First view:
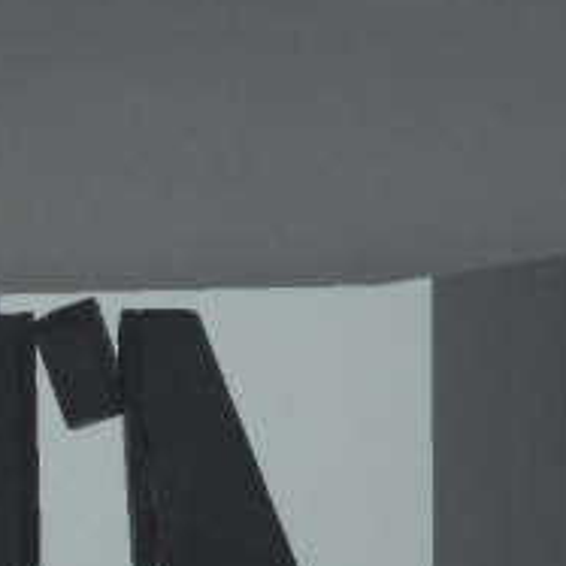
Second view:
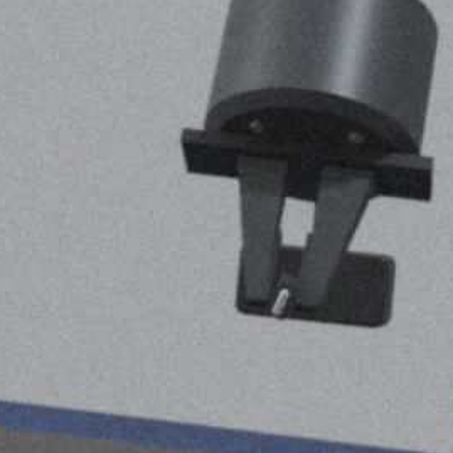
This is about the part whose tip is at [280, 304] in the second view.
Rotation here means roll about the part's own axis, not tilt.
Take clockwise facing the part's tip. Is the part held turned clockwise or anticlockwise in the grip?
Clockwise

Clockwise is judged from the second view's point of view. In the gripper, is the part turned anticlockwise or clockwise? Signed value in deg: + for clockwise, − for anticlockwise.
+18

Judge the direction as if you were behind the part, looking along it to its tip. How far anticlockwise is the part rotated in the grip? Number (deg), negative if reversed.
+18

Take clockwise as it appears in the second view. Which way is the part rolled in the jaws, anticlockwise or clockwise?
Clockwise
